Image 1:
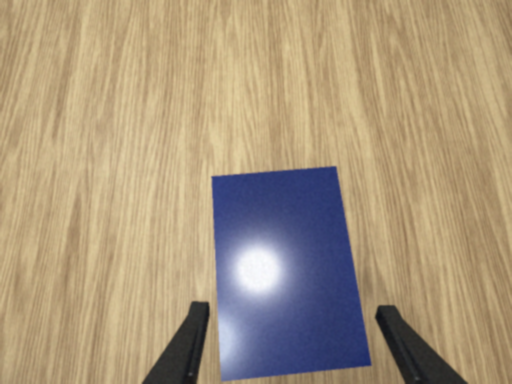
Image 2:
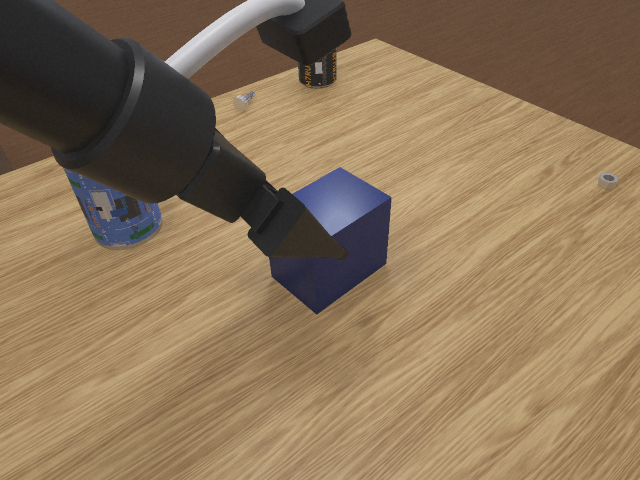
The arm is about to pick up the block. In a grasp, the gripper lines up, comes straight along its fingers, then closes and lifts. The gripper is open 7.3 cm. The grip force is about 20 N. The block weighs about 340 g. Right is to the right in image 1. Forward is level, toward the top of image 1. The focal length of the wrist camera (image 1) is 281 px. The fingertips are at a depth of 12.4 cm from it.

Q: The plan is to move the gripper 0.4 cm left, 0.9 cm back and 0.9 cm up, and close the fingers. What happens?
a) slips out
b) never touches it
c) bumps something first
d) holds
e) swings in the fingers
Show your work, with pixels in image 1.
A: Open fingertips: [195, 335] and [376, 339]
Their height above the table: 7.5 cm
Way in: clear.
The fingers overlap it by 0.3 cm from their tips.
Width at the pads: 5.9 cm
Once gripped, the pads press on it about 5° from head-on.
Weight: about 340 g
Center of mass: [277, 264]
The pads can hold that.
Answer: d

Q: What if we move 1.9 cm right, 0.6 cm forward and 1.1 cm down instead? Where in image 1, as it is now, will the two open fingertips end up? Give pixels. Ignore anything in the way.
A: [253, 292] and [403, 295]

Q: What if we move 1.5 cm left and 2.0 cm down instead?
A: [187, 303] and [330, 305]

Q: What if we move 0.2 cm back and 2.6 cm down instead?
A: [217, 304] and [355, 307]

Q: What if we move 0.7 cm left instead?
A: [194, 307] and [360, 311]

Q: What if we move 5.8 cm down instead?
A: [223, 297] and [338, 299]

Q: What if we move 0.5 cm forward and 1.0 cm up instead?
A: [207, 299] and [384, 302]

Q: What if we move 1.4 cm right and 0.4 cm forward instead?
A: [240, 298] and [404, 301]
